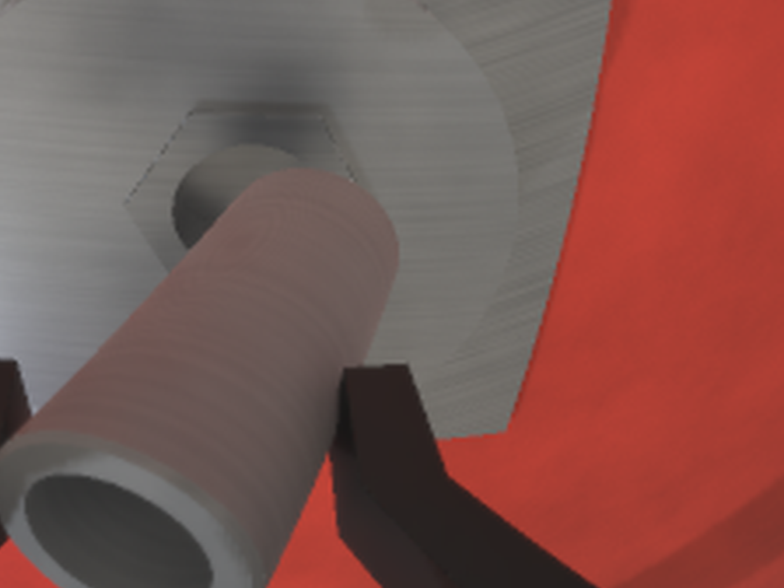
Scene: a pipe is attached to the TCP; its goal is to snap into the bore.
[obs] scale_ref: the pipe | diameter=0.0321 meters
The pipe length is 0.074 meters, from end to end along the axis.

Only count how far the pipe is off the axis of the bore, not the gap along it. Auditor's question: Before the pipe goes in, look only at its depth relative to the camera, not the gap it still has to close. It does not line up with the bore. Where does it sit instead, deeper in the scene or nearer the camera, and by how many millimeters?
Nearer the camera, 8 mm
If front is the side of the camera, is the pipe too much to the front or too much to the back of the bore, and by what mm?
Too much to the front, 8 mm.
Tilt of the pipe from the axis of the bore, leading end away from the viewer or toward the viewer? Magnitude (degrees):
8° away
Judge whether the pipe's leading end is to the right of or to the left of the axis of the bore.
right
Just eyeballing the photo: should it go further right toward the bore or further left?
It should go further left.
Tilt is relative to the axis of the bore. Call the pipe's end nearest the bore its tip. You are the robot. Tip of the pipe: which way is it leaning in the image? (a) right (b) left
a
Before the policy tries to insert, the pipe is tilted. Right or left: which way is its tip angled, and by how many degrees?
Right, 21 degrees
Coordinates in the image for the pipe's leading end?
(309, 249)
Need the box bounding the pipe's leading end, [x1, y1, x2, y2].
[224, 168, 399, 322]
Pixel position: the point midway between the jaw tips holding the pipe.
(180, 404)
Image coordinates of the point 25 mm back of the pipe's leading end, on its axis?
(265, 323)
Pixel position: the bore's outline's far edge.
(259, 272)
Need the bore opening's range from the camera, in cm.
17.6 cm
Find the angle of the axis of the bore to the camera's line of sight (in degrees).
31
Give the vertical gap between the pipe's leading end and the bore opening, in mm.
29
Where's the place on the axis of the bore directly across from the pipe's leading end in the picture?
(256, 291)
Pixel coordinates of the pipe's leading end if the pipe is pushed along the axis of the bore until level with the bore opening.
(293, 174)
